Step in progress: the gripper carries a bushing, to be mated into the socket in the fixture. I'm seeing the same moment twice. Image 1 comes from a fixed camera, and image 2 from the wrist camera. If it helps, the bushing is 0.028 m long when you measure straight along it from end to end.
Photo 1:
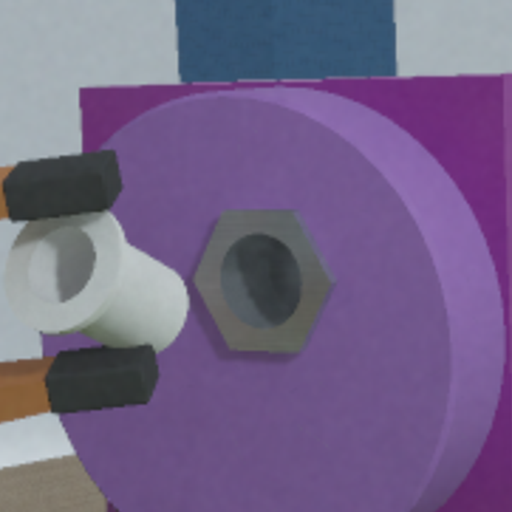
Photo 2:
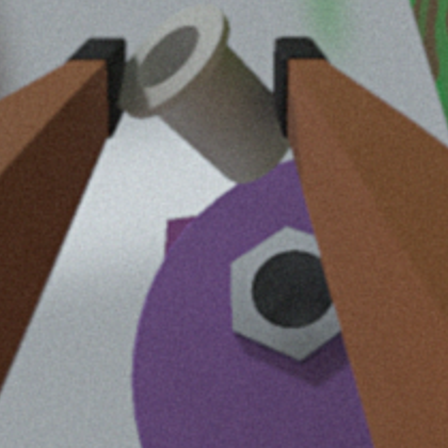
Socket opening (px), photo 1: (260,281)
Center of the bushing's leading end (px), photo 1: (146,311)
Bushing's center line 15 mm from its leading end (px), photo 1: (103,287)
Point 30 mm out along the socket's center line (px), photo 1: (182,299)
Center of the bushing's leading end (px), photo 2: (256,142)
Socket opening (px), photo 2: (292,287)
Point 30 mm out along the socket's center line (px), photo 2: (272,210)
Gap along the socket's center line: 47.7 mm
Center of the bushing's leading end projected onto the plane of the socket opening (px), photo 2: (291,274)
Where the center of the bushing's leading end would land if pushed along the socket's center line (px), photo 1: (274,281)

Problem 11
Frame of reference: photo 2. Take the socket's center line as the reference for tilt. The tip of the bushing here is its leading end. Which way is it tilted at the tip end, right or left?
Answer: right

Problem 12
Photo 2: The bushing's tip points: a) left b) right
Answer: b

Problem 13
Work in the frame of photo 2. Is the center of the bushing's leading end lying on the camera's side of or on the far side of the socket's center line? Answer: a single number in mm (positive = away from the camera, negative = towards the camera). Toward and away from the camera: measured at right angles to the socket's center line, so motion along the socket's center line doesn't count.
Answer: +3.5

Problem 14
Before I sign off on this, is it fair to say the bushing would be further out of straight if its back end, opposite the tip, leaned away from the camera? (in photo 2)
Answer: Yes
